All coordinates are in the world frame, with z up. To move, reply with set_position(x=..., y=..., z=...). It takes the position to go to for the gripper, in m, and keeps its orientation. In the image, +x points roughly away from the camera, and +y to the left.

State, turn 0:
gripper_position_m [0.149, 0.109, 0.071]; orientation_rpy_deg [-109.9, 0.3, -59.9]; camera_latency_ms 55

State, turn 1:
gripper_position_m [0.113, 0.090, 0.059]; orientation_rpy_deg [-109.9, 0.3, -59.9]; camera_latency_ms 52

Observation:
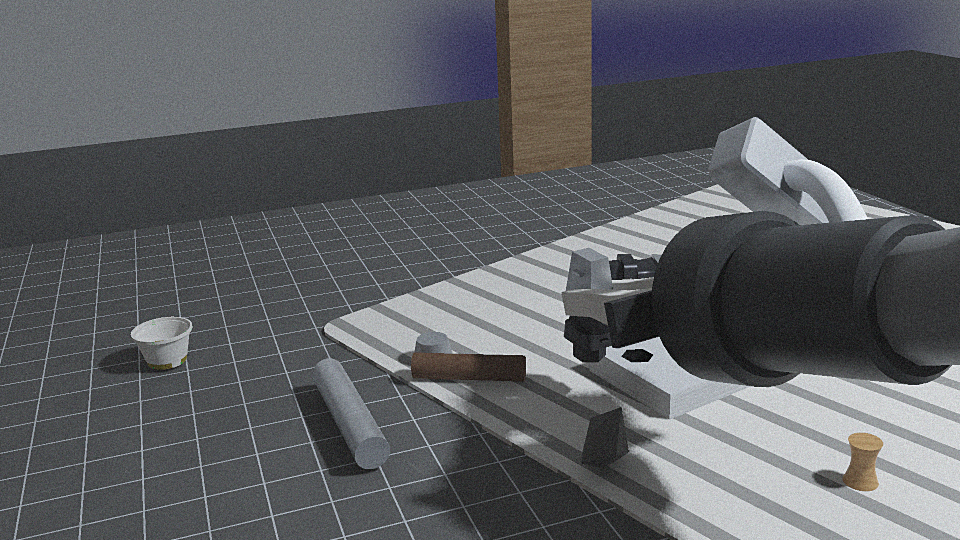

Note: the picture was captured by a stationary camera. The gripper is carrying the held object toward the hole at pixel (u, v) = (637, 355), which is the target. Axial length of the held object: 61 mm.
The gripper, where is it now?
[0.113, 0.090, 0.059]

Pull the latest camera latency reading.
52 ms

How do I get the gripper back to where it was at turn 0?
set_position(x=0.149, y=0.109, z=0.071)

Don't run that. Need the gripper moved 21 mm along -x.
set_position(x=0.092, y=0.090, z=0.059)
